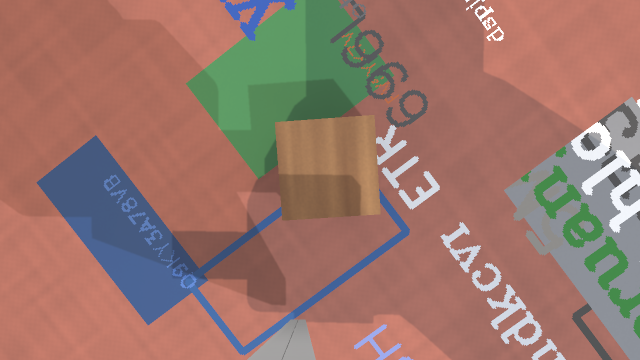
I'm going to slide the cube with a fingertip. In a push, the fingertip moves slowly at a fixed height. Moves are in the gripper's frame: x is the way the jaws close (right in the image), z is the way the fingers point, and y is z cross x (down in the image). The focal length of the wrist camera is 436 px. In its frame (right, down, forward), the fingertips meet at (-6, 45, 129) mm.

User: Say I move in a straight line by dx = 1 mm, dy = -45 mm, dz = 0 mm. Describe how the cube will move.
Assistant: It slides, and turns clockwise by about 25° (seen from above).

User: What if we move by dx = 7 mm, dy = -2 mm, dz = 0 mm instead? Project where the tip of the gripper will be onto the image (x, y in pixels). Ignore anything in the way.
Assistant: (322, 326)

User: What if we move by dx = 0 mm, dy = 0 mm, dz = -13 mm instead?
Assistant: (294, 353)
